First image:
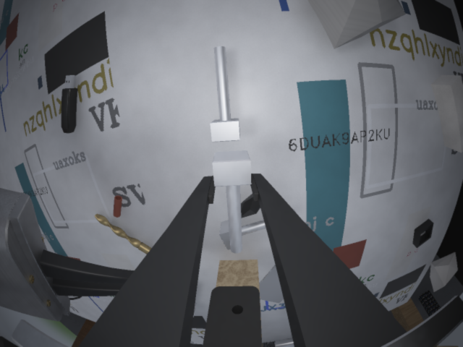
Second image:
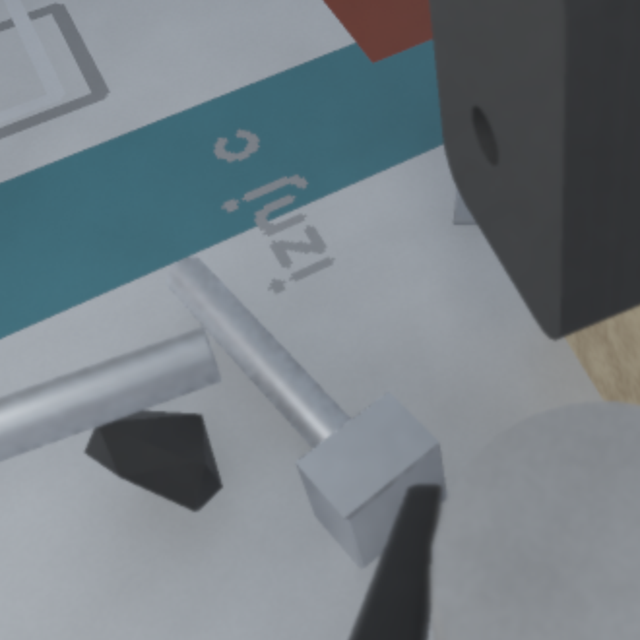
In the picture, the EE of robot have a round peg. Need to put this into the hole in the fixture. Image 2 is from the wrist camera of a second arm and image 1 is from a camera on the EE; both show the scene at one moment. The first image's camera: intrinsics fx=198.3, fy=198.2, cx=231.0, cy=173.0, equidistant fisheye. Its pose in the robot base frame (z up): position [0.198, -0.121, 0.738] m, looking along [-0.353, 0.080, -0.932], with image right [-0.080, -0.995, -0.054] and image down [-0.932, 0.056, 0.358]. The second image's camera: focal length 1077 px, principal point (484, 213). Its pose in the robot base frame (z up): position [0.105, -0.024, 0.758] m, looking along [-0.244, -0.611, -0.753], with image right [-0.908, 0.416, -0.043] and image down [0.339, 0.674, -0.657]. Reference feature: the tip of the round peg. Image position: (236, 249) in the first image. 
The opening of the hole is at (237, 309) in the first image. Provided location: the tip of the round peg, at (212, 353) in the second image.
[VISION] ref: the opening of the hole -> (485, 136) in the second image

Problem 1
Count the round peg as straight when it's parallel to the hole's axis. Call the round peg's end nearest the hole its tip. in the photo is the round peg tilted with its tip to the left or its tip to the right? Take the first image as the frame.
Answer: left
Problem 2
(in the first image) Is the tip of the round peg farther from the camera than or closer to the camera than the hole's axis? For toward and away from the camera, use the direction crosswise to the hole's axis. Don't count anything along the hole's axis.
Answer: Farther
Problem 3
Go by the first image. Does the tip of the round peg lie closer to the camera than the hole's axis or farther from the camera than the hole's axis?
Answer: Farther
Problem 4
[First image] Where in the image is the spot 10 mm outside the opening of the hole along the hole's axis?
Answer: (236, 302)
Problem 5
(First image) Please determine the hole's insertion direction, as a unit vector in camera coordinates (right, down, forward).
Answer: [0.08, 0.93, 0.35]
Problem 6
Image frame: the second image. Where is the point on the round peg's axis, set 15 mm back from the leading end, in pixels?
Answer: (96, 394)
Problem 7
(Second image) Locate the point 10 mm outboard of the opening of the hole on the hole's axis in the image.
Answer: (409, 162)
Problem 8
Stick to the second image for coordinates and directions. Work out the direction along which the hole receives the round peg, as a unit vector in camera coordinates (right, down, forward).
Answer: [0.91, -0.34, 0.24]
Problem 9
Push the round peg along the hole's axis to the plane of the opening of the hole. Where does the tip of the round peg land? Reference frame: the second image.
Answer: (489, 247)
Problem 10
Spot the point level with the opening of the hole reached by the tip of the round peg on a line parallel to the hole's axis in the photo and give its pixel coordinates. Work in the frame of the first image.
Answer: (239, 285)
